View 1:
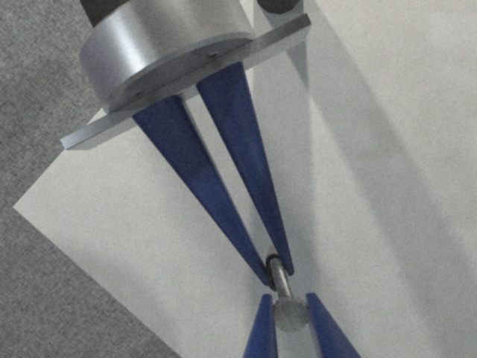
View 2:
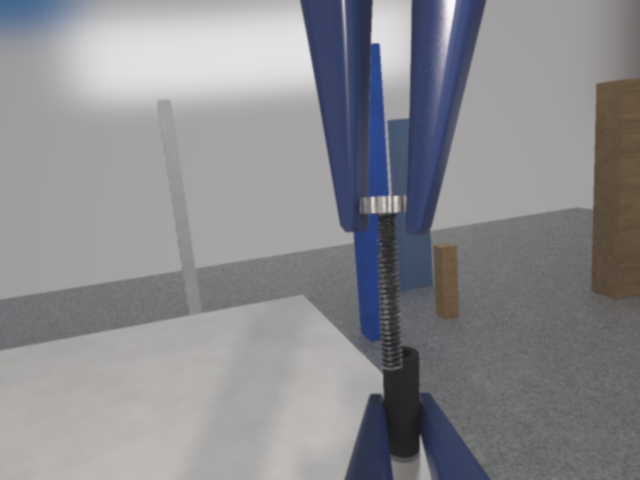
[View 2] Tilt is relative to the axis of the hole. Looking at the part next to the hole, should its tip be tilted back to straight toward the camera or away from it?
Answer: Its tip should be tilted back away from the camera.
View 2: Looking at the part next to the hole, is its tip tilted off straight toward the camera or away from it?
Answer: Its tip is tilted off toward the camera.
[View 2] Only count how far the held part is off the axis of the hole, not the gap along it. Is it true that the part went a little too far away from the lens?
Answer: No
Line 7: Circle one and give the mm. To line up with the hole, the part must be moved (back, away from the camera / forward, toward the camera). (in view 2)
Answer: Back, away from the camera, 8.4 mm
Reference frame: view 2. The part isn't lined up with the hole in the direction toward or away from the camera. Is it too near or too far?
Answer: Too near
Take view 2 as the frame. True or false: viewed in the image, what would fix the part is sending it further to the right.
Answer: True
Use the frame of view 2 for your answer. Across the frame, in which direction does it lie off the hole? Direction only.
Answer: left
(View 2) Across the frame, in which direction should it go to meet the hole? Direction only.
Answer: right
